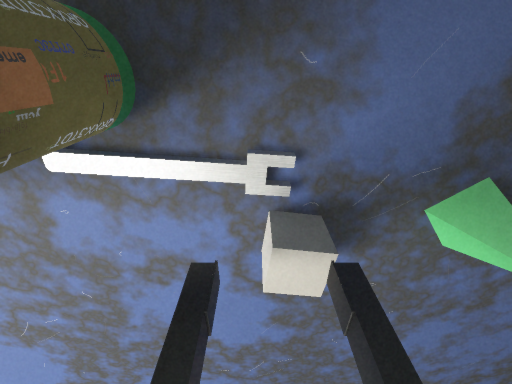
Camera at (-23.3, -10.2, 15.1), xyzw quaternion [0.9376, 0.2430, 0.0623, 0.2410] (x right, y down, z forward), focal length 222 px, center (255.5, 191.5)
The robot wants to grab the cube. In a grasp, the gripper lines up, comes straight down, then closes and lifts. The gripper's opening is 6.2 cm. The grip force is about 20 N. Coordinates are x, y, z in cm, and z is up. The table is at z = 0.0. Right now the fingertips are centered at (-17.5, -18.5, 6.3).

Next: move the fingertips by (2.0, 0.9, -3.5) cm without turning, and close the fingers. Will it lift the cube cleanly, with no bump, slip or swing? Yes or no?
Yes
